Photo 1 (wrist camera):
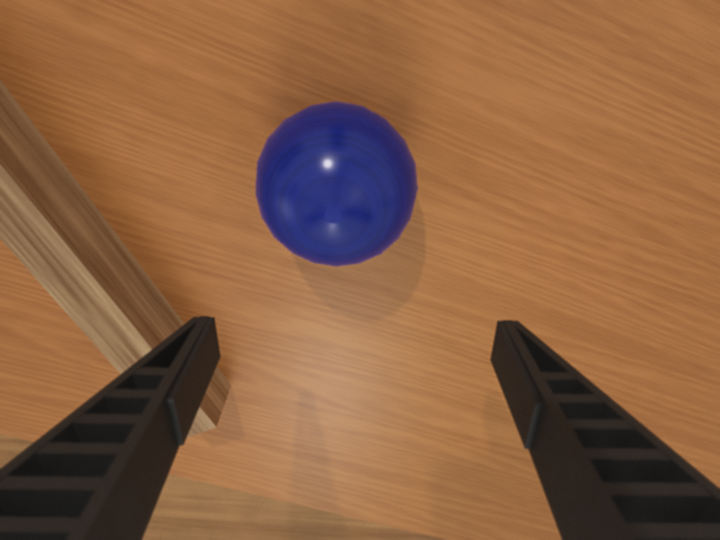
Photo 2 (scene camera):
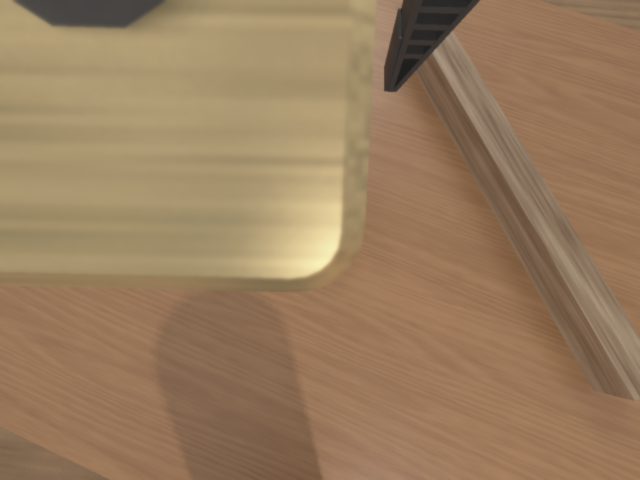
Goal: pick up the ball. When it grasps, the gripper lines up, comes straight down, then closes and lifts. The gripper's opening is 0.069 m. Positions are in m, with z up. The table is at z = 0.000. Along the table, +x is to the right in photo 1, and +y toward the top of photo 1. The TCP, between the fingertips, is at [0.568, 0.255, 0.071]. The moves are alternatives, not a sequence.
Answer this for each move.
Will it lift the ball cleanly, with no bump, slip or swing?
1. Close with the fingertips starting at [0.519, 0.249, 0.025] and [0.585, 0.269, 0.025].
No
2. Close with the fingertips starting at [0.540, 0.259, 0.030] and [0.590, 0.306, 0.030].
Yes
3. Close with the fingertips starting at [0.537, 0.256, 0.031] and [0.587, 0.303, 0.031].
Yes
